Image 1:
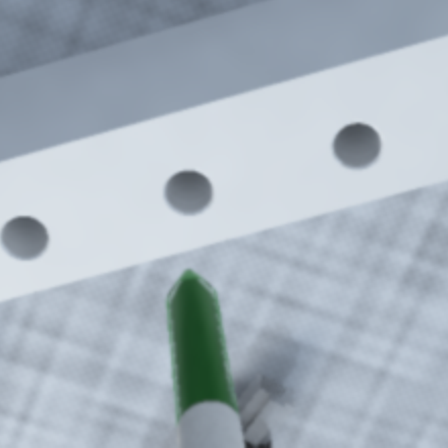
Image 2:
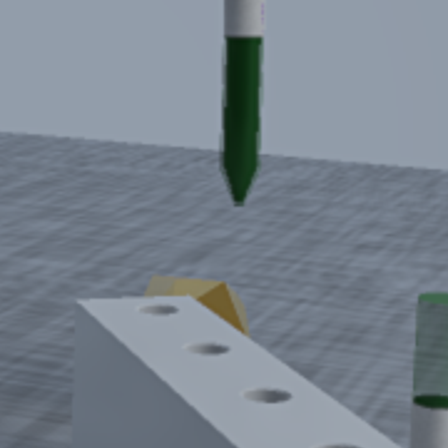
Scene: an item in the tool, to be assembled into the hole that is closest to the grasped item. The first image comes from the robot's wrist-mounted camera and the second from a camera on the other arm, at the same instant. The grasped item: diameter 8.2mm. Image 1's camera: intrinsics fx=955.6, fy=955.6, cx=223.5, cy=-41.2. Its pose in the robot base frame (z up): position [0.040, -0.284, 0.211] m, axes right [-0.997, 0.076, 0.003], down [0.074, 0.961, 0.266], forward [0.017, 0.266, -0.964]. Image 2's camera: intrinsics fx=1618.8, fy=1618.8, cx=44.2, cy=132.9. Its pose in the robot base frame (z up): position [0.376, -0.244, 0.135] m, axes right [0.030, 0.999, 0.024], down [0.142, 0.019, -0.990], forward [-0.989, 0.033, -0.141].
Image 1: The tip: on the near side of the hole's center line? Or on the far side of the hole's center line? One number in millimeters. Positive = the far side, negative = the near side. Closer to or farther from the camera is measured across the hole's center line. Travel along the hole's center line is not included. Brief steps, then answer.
Image 1: tip at [188, 274], hole at [188, 192]
Image 2: tip at [238, 205], hole at [265, 394]
Let g be the gap along the axis, d the offset away from image 1's camera, and s the offset to the right in image 1
s ≈ 0.9 mm
In image 1 it looks 12.9 mm out along the axis: 0.49 g + 0.87 d = 12.9
In image 2 it looks 37.6 mm out along the axis: 0.96 g + 0.01 d + 0.29 s = 37.6
Solving: g = 39.0 mm, d = -7.1 mm
Final answer: -7.1
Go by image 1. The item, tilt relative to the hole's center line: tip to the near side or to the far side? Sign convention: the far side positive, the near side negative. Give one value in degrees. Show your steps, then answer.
Tip at [188, 274]
30 mm back along its center line: [205, 404]
If it were straight, that would be at [181, 405]
The difference has a component of 2.1 px to the near side
At about 6.31 px/mm, that's 2.1 / 6.31 = 0.3 mm
Its tail end leans asin(0.3 / 30) = 1° that way, so its tip points to the far side
Final answer: 1
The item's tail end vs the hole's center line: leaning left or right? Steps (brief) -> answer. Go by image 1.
Tip at [188, 274]
30 mm back along its center line: [205, 404]
If it were straight, that would be at [181, 405]
The difference has a component of 24.1 px right
At about 7.51 px/mm, that's 24.1 / 7.51 = 3.2 mm
Its tail end leans asin(3.2 / 30) = 6° that way, so its tip points left
Final answer: Right
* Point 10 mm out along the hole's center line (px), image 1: [187, 218]
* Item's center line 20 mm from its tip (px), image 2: [241, 107]
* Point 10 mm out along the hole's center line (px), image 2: [267, 347]
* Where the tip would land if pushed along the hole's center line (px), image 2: [231, 391]
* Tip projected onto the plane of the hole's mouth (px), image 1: [194, 161]
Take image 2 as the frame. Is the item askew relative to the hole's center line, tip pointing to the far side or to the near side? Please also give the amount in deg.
6 degrees to the near side
